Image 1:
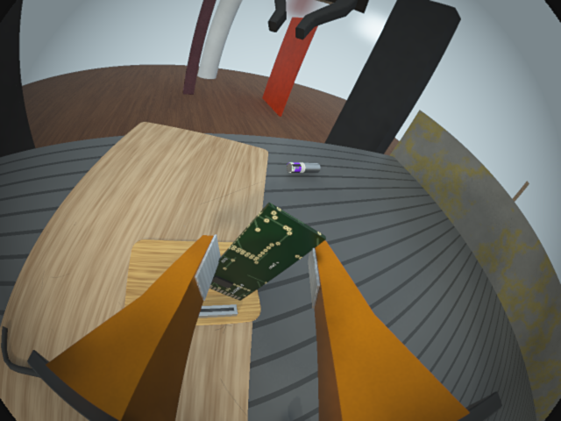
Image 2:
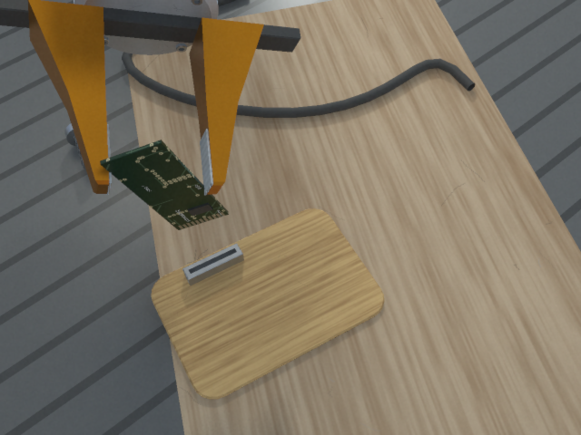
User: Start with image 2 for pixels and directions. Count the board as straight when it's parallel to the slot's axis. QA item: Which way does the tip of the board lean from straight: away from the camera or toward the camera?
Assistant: The tip leans 4° away from the camera.

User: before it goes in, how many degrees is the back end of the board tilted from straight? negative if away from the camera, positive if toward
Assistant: +4°

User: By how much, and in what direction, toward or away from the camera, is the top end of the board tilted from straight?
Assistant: 4° toward the camera

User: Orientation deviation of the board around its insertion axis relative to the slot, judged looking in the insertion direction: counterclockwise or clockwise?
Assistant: clockwise

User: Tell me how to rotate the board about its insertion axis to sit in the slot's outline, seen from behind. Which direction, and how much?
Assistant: Counterclockwise, 19 degrees

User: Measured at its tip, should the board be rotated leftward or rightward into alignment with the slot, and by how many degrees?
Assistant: Leftward, 18°

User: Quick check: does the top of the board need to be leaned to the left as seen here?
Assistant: No.

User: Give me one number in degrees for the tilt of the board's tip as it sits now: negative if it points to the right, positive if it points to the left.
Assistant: -18°
